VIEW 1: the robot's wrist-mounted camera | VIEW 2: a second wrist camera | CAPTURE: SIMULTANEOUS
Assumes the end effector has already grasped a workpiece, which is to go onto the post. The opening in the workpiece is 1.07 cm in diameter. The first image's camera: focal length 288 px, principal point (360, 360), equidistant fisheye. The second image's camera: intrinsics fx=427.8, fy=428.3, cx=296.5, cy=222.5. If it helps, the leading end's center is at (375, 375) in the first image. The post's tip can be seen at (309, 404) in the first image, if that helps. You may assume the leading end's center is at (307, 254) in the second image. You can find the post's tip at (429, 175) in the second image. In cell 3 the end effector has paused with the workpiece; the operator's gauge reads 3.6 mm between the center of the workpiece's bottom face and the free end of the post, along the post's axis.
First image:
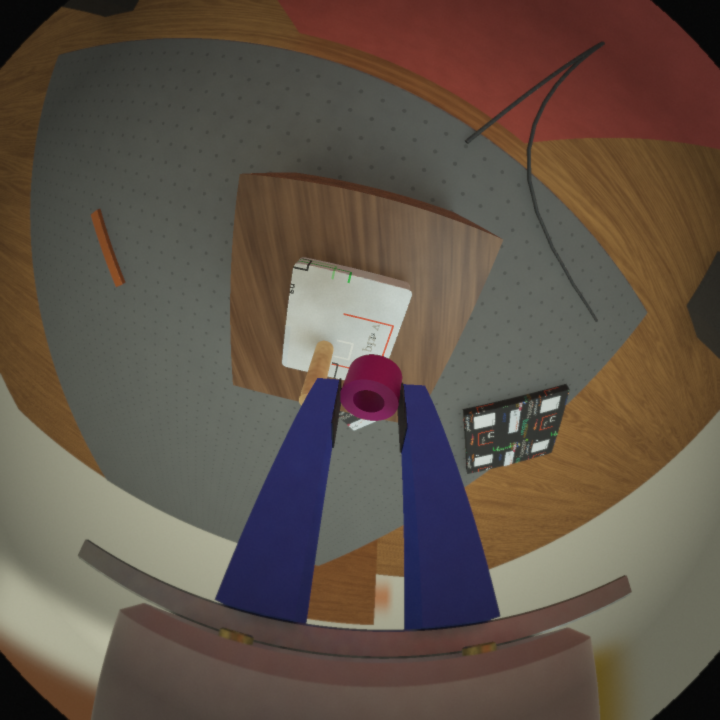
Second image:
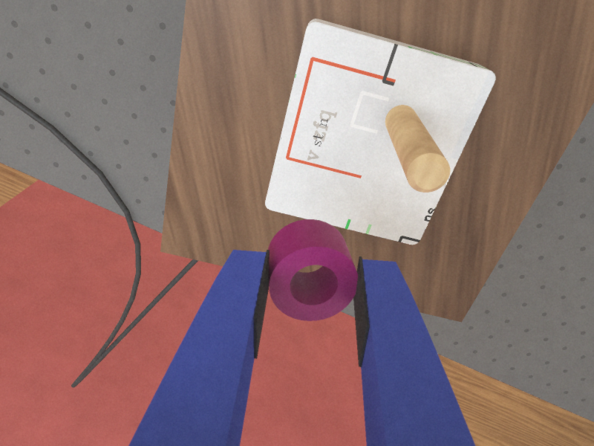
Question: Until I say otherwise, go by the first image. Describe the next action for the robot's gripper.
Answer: Tilt the workpiece's tail end 8° right and 4° to the near side, pivoting on its leading end. Move the workpiece 23.6 mm left and 24.5 mm to the far side. Then push it straight on.
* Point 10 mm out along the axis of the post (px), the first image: (304, 421)
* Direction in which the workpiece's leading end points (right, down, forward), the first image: [0.21, -0.62, 0.76]
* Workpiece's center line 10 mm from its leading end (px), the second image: (312, 277)
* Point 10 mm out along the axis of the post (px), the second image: (439, 195)
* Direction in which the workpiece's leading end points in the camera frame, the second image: [-0.09, -0.45, 0.89]
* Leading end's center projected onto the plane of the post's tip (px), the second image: (307, 246)
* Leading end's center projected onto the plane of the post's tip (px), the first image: (375, 369)
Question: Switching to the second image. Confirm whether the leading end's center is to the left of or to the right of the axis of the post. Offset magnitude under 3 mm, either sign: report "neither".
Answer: Left
